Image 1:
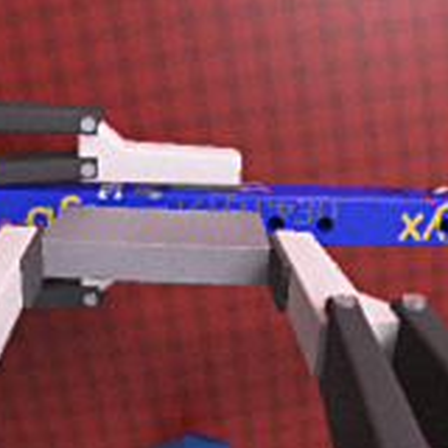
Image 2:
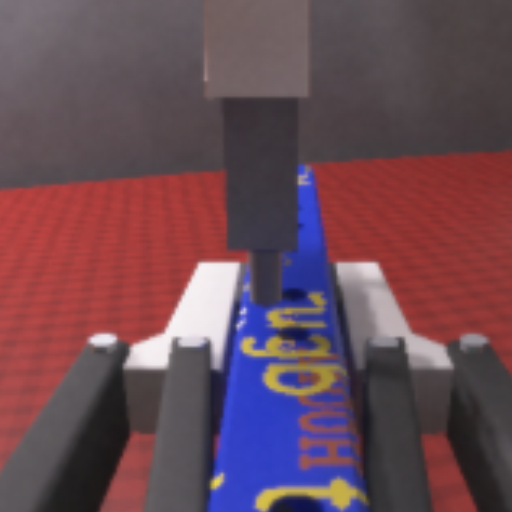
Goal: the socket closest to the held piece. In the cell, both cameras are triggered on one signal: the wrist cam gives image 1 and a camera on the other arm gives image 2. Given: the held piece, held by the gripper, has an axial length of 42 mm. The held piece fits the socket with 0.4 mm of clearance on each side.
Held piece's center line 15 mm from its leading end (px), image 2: (267,175)
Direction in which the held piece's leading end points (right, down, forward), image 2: [0.01, 0.95, 0.33]
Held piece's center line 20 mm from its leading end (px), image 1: (159,235)
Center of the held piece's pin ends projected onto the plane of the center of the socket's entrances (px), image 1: (162,209)
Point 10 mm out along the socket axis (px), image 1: (209,233)
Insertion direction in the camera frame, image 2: [0.00, 0.96, 0.28]

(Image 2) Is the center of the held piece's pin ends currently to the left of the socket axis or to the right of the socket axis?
Left

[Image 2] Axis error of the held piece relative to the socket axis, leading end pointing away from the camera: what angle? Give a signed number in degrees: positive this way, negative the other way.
3

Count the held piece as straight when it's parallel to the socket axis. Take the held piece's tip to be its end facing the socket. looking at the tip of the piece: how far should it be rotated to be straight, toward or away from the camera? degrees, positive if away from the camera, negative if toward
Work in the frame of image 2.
-3°
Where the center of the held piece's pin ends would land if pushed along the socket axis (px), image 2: (269,279)
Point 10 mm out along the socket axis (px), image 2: (292,209)
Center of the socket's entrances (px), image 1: (207,223)
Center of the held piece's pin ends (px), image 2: (269,251)
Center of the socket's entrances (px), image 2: (292,255)

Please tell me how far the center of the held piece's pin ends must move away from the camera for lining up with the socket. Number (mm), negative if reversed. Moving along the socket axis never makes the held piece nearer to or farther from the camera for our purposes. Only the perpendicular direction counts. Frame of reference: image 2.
14.9

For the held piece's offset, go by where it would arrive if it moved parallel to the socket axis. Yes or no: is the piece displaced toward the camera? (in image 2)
Yes
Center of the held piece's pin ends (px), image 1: (162,214)
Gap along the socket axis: 5.7 mm

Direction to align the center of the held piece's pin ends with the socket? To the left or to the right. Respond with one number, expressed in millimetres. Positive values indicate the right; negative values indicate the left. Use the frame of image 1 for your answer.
14.1

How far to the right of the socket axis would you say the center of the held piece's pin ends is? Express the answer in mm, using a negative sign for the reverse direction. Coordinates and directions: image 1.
-14.1
